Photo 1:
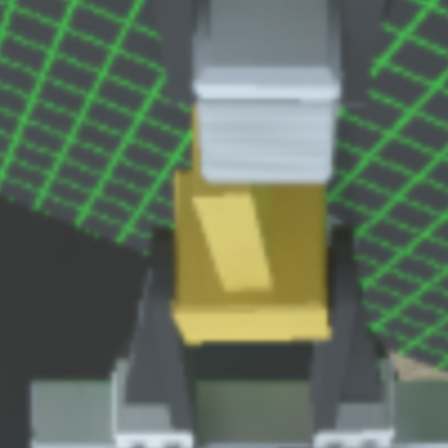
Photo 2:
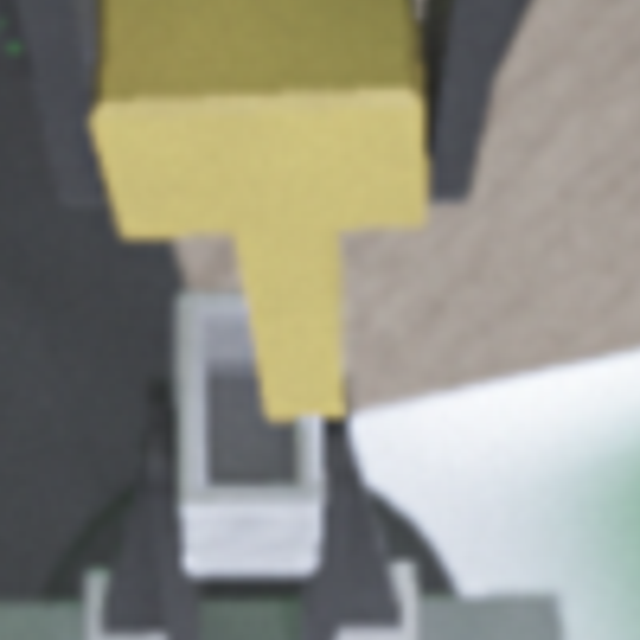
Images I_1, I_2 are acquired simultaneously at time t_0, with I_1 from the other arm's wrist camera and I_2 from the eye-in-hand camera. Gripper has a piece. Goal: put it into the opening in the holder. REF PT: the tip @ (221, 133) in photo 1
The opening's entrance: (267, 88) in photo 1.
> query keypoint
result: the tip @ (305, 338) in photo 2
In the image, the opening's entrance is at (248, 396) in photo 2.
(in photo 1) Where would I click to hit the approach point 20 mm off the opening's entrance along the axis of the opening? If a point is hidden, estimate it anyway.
(266, 151)
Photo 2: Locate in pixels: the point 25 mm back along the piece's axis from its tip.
(290, 228)
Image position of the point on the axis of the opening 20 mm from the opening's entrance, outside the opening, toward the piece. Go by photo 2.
(247, 329)
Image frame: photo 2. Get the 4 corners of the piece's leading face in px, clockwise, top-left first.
(267, 263), (341, 261), (344, 415), (268, 418)
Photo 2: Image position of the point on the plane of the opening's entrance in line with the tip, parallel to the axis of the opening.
(302, 390)
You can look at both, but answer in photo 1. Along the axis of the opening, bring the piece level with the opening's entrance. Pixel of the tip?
(219, 83)
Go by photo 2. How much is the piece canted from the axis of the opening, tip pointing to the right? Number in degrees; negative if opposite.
+4
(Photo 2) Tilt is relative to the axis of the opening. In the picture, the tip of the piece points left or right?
right
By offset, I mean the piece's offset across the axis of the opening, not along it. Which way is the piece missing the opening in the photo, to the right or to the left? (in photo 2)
It's missing it to the right.
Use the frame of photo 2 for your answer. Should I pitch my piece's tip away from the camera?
Yes.
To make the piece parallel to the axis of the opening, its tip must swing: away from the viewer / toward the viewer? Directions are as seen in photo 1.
Away
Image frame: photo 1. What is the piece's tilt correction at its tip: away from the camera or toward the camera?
The tip needs 3° away from the camera.
